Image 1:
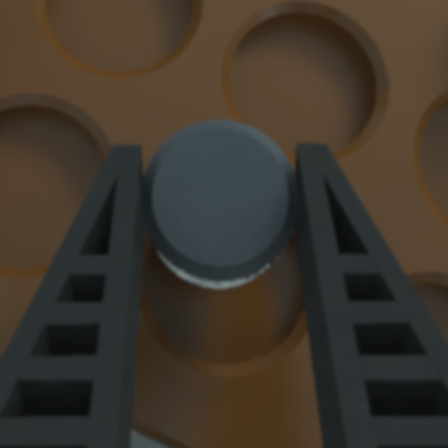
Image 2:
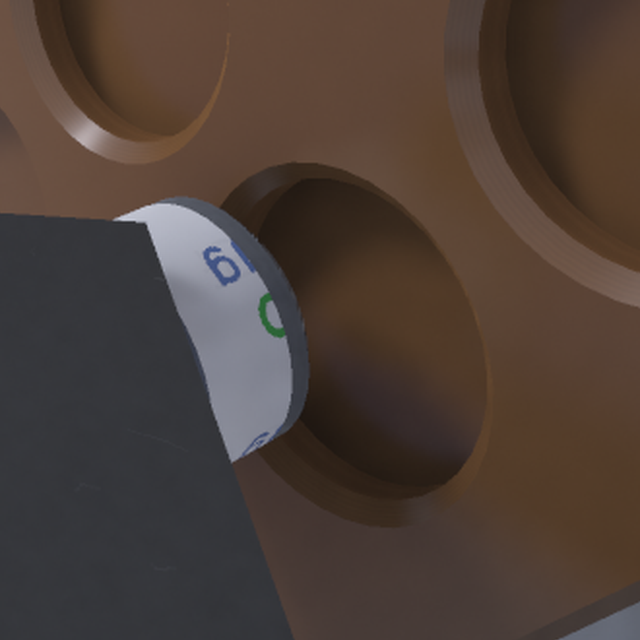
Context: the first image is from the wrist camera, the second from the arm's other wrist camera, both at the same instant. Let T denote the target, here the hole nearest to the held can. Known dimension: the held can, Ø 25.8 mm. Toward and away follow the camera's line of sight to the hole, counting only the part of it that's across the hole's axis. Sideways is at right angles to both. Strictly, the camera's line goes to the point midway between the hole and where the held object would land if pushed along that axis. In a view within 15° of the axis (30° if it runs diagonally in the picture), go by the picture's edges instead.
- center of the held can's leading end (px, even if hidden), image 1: x=217, y=218
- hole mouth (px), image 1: x=228, y=274
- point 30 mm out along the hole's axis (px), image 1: x=254, y=262
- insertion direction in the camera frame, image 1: [-0.08, 0.36, 0.93]
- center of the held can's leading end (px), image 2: x=227, y=312
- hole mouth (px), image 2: x=330, y=344
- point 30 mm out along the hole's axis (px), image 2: x=96, y=442
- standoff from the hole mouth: 0.35 cm
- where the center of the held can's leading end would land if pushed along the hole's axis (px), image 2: x=251, y=303
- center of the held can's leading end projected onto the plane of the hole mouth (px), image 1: x=214, y=221

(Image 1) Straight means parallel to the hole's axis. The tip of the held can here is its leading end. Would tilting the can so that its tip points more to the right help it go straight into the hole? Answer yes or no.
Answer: no

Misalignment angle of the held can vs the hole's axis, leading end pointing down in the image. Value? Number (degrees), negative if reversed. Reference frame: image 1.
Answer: 0

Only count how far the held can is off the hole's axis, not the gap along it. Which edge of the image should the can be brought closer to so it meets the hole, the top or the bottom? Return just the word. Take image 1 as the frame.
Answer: bottom

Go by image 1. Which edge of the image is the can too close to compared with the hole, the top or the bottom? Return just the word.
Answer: top
